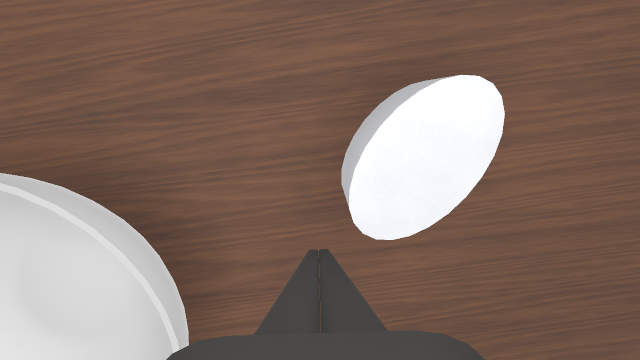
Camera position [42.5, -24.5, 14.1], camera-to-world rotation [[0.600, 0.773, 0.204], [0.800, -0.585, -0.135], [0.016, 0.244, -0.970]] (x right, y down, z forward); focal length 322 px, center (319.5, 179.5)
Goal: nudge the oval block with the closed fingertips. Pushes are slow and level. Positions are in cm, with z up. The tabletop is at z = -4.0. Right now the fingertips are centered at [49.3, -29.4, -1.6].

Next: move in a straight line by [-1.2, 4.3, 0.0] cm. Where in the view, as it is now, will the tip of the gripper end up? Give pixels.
[372, 198]

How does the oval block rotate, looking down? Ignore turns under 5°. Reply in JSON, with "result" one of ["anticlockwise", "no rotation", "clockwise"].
{"result": "no rotation"}
